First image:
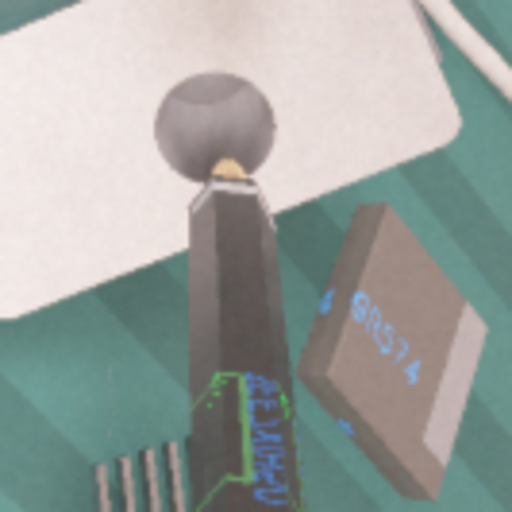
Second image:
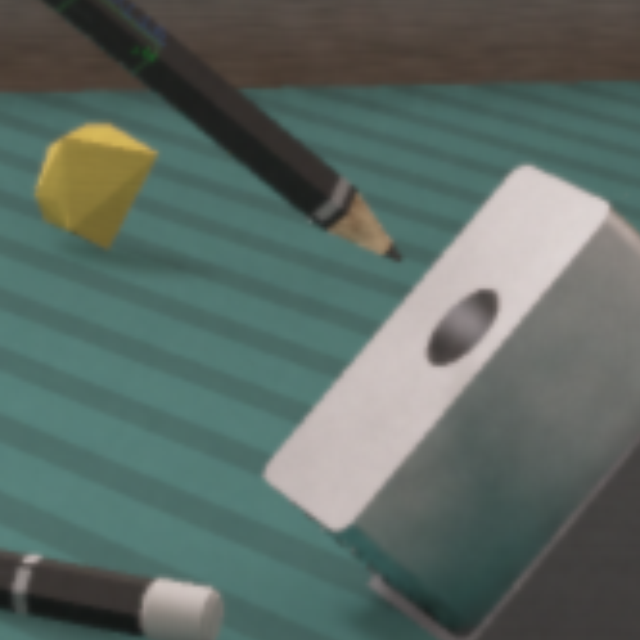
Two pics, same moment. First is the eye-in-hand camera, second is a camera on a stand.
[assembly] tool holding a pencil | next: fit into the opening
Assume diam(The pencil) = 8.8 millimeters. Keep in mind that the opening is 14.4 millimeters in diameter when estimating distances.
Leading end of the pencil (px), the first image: x=227, y=158
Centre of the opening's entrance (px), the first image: x=214, y=129
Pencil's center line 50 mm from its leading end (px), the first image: x=242, y=407
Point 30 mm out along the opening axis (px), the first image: x=234, y=245
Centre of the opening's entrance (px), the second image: x=462, y=327
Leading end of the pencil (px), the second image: x=400, y=259
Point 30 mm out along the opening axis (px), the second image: x=324, y=201
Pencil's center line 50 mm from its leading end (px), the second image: x=153, y=55
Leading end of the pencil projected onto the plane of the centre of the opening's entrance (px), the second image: x=463, y=317
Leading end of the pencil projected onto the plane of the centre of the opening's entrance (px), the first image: x=218, y=110
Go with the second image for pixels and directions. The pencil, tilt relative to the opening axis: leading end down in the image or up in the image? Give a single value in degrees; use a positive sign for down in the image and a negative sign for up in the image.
-3
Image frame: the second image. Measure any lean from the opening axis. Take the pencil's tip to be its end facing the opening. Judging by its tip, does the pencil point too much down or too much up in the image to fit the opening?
up
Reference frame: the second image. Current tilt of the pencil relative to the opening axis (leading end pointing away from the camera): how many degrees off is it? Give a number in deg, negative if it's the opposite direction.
-1
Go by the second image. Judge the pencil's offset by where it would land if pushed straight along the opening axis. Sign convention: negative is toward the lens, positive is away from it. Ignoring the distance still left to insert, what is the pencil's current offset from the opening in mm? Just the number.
2.1
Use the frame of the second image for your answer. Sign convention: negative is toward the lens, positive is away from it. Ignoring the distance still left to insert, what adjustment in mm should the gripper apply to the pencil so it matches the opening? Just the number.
-2.1
